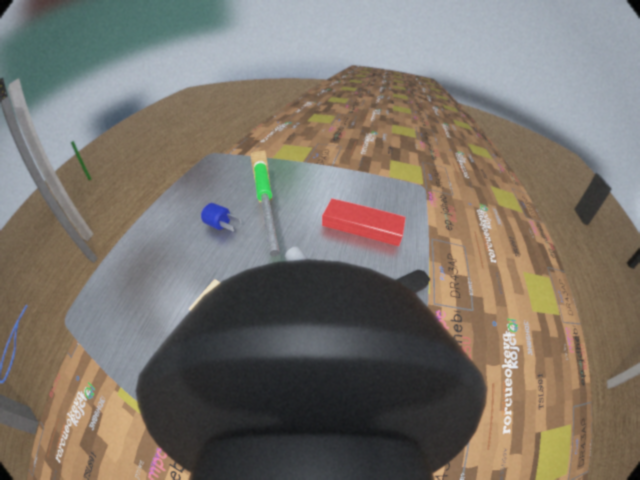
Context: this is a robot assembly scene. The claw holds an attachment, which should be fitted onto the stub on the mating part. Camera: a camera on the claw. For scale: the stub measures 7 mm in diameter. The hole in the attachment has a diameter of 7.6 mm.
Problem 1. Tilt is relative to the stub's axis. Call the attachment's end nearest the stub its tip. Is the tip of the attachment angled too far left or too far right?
Too far left
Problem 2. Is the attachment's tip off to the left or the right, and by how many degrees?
The left, 16°
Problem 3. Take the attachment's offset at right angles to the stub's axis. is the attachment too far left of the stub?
no
